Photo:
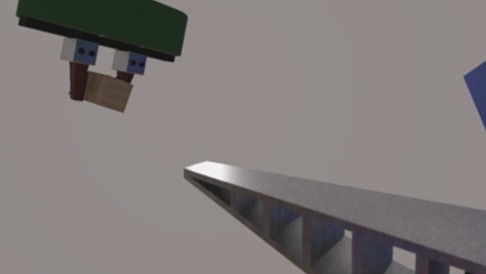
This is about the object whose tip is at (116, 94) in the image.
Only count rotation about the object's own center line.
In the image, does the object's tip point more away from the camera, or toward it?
Toward
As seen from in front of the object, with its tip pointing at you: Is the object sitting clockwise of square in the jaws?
Yes
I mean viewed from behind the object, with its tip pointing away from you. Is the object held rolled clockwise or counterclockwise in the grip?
Counterclockwise
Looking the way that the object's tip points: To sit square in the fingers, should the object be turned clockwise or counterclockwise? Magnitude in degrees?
Clockwise, 10°
